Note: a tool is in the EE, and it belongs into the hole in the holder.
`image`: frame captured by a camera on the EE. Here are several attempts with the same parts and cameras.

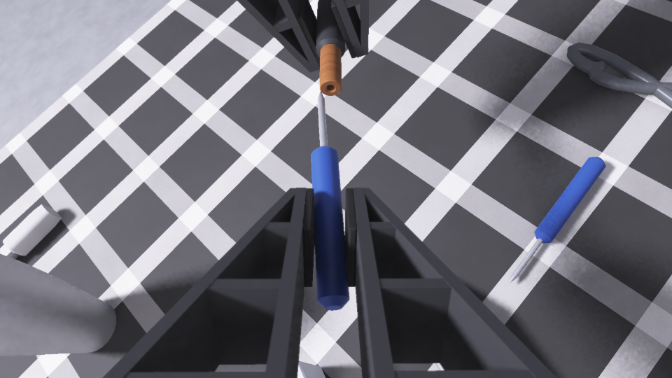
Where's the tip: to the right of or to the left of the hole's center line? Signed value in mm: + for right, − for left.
-3
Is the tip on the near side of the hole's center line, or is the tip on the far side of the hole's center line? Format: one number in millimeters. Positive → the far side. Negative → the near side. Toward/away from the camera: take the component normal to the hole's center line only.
0
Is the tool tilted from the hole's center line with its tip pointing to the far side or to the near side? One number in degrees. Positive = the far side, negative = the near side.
-1
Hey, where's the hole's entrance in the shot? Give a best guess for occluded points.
[330, 88]
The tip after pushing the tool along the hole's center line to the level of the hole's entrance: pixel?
[320, 88]

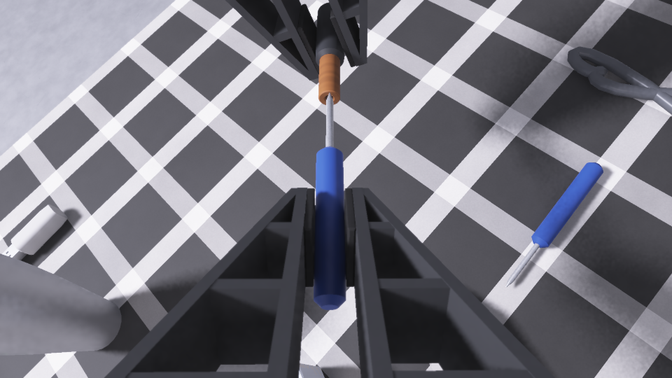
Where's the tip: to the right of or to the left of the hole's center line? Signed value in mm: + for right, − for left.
0
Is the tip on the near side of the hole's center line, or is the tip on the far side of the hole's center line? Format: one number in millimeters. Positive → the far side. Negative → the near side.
-3
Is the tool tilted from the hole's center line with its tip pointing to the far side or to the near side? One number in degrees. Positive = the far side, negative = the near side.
+1
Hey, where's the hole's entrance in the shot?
[329, 98]
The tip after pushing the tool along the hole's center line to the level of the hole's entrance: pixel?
[329, 92]

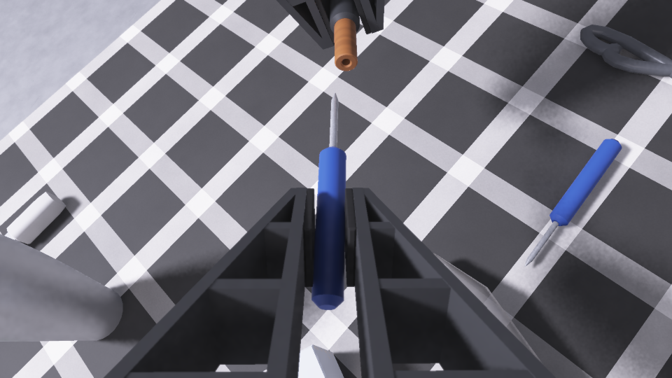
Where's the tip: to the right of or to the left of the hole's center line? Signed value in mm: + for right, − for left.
-4
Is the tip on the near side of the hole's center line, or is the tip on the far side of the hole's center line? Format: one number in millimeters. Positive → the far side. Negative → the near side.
+8
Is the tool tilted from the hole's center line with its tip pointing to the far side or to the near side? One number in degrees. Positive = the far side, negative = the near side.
0
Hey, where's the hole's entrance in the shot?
[346, 63]
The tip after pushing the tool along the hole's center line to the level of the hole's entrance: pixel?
[335, 81]

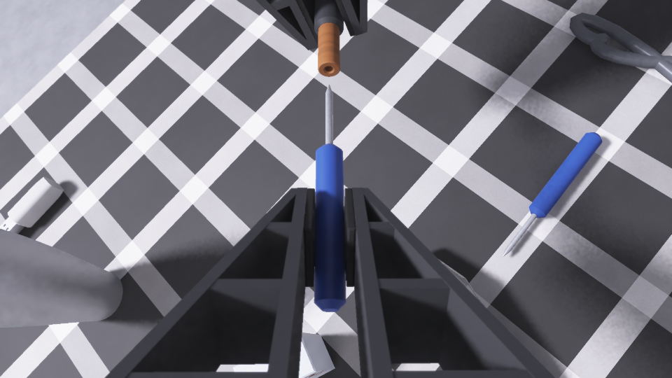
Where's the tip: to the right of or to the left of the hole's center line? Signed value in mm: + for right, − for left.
0
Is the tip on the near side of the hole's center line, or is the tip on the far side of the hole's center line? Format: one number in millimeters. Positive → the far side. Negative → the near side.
0
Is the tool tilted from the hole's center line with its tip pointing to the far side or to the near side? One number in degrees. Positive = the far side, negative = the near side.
0
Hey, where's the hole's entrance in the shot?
[328, 69]
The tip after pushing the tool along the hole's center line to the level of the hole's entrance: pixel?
[329, 69]

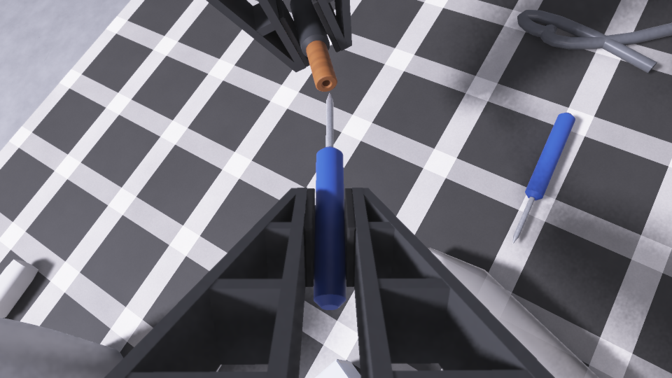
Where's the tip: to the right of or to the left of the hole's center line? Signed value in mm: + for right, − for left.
0
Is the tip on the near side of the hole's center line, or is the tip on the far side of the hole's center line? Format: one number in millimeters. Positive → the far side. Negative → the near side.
+1
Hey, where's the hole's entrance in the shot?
[326, 84]
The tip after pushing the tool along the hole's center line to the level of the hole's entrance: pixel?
[327, 86]

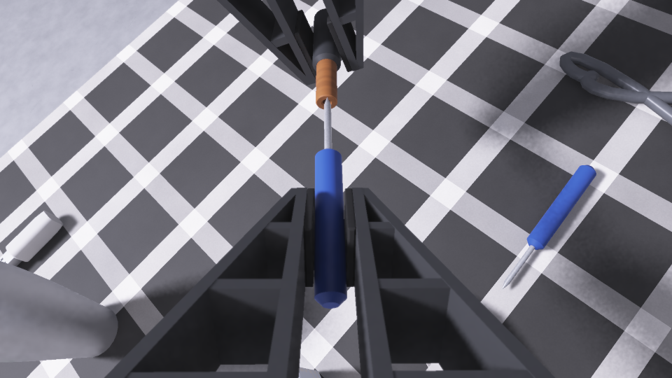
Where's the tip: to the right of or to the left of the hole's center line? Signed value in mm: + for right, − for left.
0
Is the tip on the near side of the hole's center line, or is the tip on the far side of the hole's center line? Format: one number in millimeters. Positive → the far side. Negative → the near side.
-3
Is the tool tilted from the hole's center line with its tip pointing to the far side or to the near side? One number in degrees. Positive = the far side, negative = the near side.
+3
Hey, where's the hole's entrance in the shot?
[326, 103]
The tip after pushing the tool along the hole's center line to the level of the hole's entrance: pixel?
[327, 97]

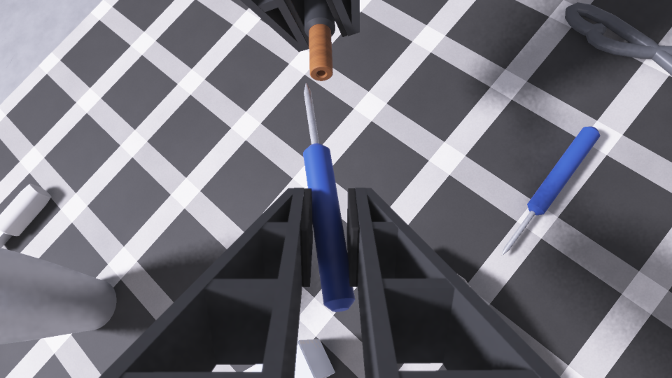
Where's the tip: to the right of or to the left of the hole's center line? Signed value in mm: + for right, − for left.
-5
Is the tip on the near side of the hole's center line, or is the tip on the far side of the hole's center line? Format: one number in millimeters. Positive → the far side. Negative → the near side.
+2
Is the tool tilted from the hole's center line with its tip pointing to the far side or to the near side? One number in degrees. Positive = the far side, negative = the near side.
0
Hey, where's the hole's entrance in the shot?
[321, 74]
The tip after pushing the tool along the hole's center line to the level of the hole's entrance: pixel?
[306, 79]
